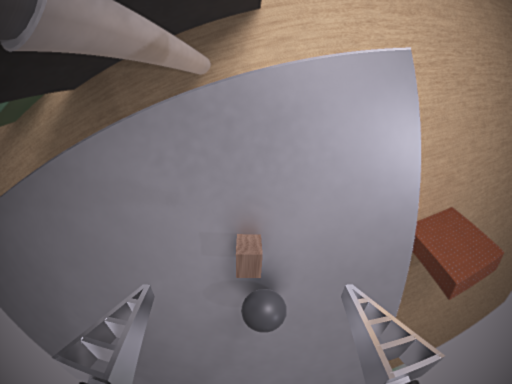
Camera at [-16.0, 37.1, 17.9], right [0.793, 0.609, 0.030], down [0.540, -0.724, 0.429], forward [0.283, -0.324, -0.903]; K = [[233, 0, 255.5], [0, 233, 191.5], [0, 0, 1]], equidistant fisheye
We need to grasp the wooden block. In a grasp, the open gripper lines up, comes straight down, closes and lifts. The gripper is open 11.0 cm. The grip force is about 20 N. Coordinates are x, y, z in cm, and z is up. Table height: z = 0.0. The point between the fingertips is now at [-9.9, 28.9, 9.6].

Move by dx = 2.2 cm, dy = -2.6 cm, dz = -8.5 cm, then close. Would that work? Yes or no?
Yes
